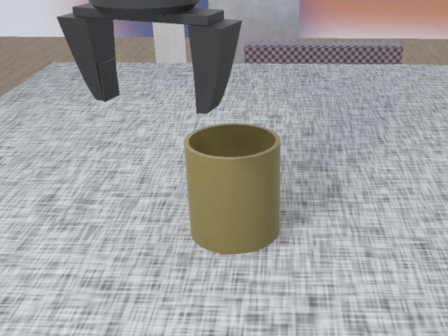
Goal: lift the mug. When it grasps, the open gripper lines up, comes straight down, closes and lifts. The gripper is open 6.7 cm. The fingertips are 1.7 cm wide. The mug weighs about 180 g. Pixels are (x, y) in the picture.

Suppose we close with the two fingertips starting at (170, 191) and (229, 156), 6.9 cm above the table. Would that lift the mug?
Yes.
